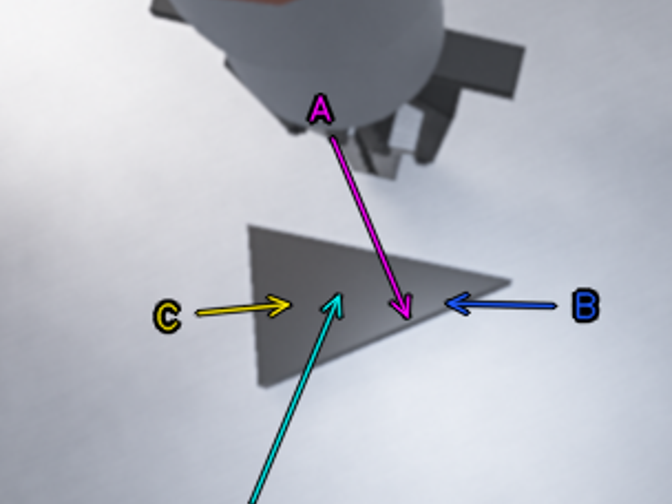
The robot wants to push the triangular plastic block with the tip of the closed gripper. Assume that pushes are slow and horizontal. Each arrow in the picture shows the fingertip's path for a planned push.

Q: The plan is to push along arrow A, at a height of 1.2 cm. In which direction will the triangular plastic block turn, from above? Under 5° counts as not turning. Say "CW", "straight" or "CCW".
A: CW
